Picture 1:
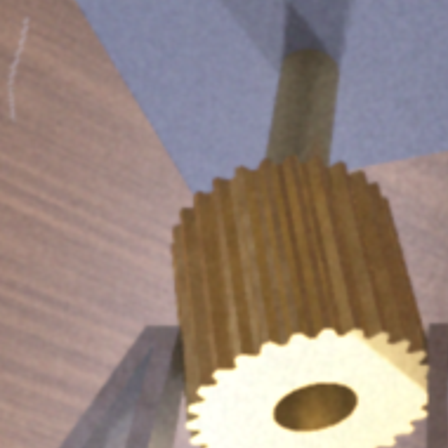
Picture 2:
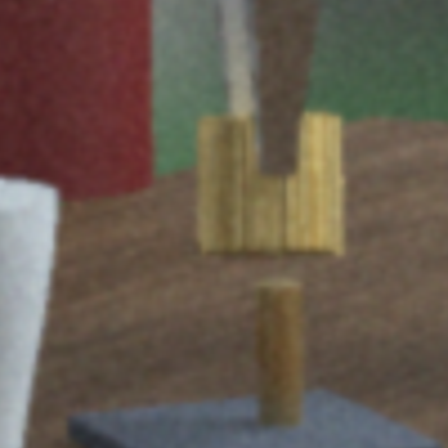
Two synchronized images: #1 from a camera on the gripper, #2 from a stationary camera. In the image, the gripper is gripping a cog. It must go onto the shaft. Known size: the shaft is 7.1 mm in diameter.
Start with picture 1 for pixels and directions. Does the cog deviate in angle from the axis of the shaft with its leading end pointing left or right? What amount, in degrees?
14° left
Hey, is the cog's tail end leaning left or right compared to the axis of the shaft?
Right
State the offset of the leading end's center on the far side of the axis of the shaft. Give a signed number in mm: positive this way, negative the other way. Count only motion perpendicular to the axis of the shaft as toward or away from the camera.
-1
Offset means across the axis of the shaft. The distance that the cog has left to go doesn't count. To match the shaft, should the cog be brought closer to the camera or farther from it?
Farther
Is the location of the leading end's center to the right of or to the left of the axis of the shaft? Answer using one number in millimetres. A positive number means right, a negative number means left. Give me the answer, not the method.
0
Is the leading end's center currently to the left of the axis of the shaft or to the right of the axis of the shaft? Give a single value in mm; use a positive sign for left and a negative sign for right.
0
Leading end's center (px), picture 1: (283, 234)
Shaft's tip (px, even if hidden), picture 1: (290, 207)
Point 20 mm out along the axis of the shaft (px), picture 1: (268, 363)
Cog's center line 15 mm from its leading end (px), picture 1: (305, 353)
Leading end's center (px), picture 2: (270, 252)
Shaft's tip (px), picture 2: (278, 283)
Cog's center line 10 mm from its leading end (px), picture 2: (269, 189)
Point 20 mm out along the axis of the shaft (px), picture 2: (278, 157)
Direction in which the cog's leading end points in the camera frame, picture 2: [0.01, 1.00, -0.03]
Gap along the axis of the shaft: 5 mm
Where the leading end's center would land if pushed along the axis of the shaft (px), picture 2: (270, 284)
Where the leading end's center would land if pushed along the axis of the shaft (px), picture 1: (288, 199)
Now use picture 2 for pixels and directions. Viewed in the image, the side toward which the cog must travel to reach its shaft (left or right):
Right
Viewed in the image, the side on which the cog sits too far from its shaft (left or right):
Left
